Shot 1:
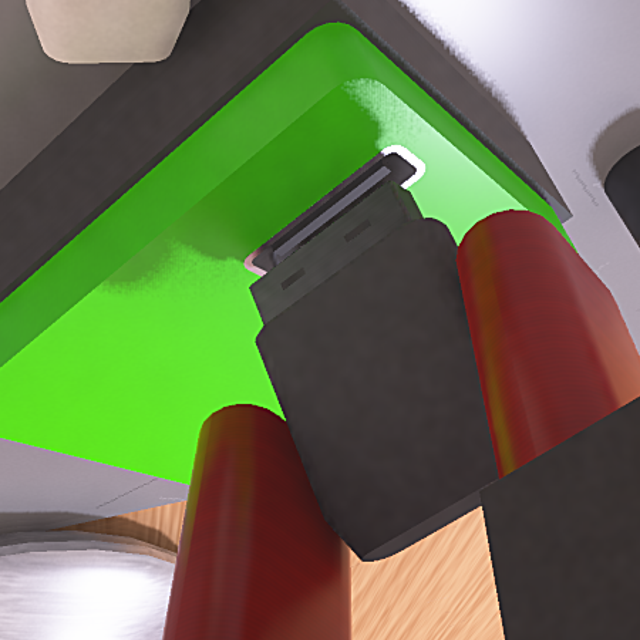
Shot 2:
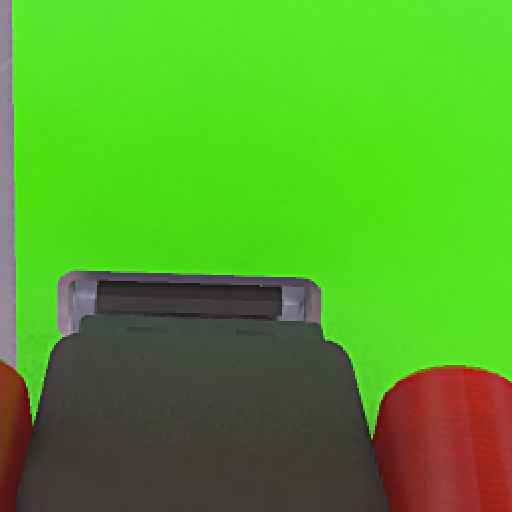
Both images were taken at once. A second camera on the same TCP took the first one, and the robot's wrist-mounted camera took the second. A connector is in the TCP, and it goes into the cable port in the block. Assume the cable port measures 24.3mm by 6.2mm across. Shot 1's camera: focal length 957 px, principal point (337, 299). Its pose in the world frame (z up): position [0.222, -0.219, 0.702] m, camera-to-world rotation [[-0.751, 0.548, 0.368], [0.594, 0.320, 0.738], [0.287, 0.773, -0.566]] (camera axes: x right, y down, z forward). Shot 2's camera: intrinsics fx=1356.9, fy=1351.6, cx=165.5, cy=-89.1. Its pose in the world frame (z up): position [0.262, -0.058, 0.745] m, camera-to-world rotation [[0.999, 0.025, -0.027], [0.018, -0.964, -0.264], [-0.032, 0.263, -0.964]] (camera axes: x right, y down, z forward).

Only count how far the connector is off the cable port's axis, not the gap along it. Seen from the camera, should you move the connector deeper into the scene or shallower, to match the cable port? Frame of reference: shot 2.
Shallower

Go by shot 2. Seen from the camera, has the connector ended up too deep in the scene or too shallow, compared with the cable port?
Too deep

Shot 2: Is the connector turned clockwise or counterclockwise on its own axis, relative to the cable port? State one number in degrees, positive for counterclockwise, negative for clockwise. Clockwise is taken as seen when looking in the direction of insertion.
0

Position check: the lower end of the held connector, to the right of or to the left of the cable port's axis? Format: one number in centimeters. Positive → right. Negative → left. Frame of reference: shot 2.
0.12

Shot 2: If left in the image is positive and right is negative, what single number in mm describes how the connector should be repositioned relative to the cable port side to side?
+1.2 mm

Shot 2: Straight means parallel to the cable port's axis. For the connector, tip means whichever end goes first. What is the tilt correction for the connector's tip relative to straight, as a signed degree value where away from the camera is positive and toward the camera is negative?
-9°

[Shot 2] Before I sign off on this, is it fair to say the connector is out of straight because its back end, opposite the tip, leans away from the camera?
No
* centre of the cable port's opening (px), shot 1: (332, 217)
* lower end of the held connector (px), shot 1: (327, 240)
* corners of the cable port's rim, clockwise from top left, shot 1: (248, 262), (393, 148), (420, 170), (278, 278)
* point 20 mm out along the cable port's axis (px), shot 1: (381, 342)
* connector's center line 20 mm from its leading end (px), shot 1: (390, 376)
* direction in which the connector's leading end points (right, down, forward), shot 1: [-0.37, -0.82, 0.45]
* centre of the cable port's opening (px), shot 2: (188, 310)
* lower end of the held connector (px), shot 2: (199, 344)
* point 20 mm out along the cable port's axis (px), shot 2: (185, 437)
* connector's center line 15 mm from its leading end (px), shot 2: (200, 418)
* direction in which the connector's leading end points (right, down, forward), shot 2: [0.02, -0.12, 0.99]
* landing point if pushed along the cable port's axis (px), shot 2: (200, 322)
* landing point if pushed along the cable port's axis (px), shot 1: (319, 218)

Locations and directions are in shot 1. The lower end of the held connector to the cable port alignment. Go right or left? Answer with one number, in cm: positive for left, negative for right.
-0.17

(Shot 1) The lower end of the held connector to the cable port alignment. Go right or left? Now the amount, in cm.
right, 0.17 cm
